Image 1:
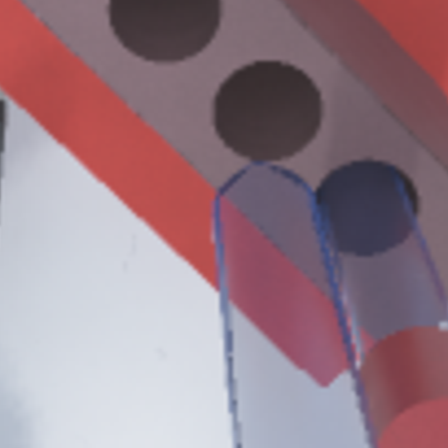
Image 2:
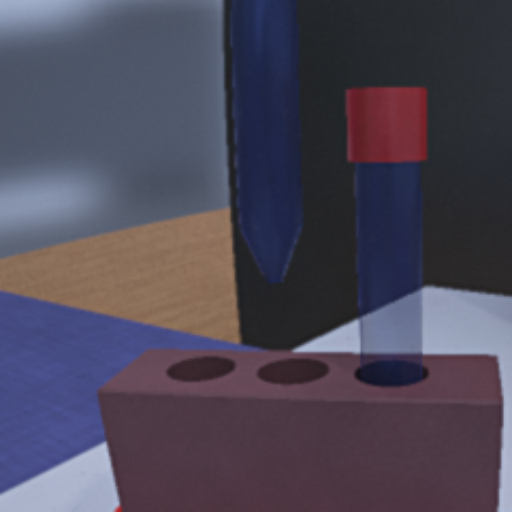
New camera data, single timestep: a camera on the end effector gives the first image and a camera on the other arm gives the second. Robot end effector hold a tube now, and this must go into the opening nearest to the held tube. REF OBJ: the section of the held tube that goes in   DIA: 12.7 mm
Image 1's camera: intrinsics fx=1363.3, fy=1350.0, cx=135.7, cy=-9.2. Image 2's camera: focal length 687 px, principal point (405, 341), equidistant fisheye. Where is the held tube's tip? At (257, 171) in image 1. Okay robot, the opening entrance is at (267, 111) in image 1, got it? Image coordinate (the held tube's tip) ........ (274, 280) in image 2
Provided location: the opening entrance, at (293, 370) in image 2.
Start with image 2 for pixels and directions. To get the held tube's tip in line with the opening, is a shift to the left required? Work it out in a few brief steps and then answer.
Leading end at (274, 280), opening at (293, 370)
Gap along the axis ≈ 20.2 mm
Pushed straight in, it lands at (281, 373)
Its miss has a component of 12.2 px to the left
Scale that way ≈ 4.68 px/mm
Offset = 12.2 / 4.68 = 2.6 mm
Answer: no
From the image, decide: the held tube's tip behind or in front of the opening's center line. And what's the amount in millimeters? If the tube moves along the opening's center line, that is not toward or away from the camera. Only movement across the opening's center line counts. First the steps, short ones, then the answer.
Image 2: leading end at (274, 280), opening at (293, 370)
Image 1: leading end at (257, 171), opening at (267, 111)
Let g be the gap along the axis, d the offset away from image 2's camera, and s the offset to the right in image 2
s ≈ -2.6 mm
In image 2 it looks 18.5 mm out along the axis: 0.94 g + 0.35 d = 18.5
In image 1 it looks 7.3 mm out along the axis: 0.4 g - 0.67 d + 0.63 s = 7.3
Solving: g = 20.2 mm, d = -1.3 mm
Answer: 1.3 mm in front
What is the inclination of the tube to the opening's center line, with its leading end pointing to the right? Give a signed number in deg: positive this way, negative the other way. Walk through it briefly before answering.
Leading end at (274, 280)
50 mm back along its center line: (264, 31)
If it were straight, that would be at (264, 31)
The difference has a component of 0.0 px to the left
At about 5.16 px/mm, that's 0.0 / 5.16 = 0.0 mm
Its tail end leans asin(0.0 / 50) = 0° that way
Answer: 0
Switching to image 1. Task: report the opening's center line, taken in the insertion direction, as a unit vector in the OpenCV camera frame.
[0.01, -0.31, 0.95]
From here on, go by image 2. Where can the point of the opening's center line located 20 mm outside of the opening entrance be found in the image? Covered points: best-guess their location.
(287, 279)
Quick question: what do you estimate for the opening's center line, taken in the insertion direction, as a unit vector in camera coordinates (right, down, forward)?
[0.01, 0.95, 0.32]
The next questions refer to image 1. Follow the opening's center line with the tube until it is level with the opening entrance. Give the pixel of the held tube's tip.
(247, 110)
